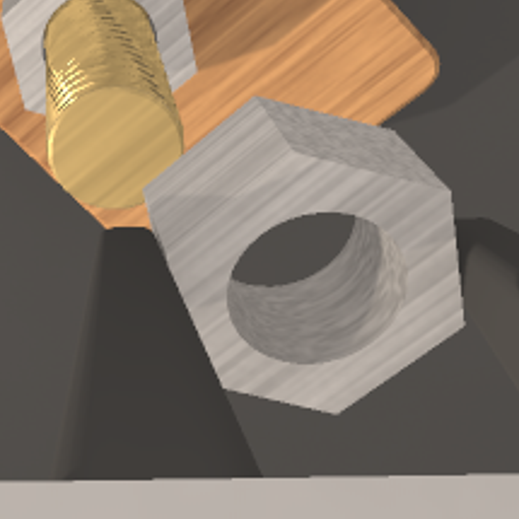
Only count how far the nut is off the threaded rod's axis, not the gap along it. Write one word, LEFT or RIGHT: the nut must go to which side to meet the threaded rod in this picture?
LEFT

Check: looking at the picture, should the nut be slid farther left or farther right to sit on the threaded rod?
Farther left

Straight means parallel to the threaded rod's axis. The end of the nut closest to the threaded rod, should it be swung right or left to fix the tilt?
It should be swung right.

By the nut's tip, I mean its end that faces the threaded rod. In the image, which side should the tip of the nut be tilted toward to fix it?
Right

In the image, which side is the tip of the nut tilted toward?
Left

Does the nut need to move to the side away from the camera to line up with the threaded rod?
No
